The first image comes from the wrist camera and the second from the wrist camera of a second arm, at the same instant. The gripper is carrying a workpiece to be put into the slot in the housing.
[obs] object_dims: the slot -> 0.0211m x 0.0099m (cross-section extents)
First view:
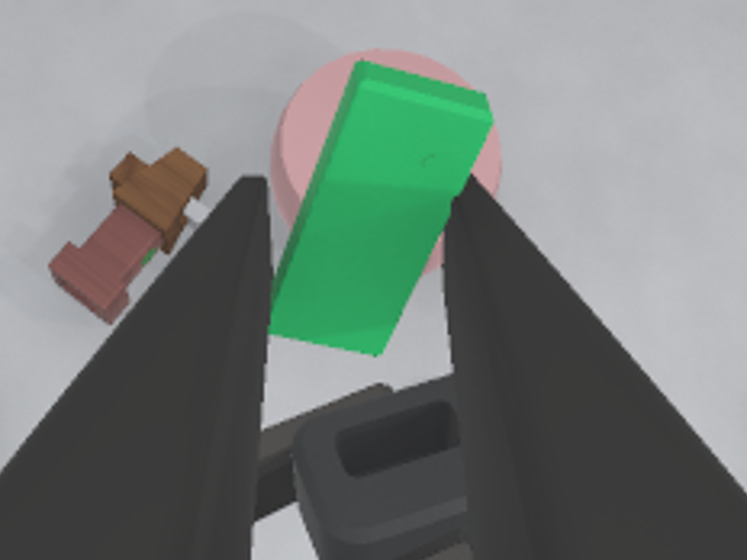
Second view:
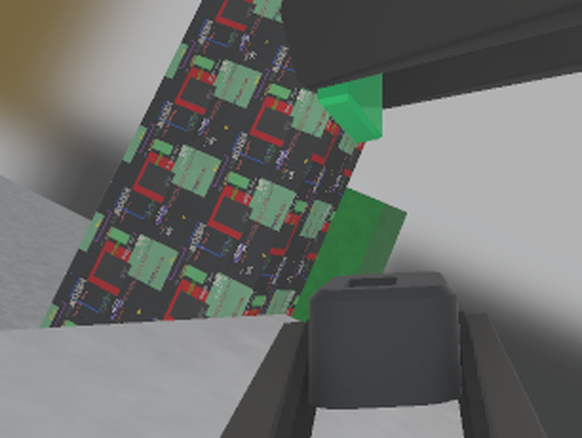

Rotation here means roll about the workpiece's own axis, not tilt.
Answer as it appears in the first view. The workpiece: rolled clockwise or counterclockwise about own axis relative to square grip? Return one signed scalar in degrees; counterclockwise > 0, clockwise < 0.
3
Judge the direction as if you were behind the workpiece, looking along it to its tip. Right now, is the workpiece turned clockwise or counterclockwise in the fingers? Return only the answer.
Counterclockwise
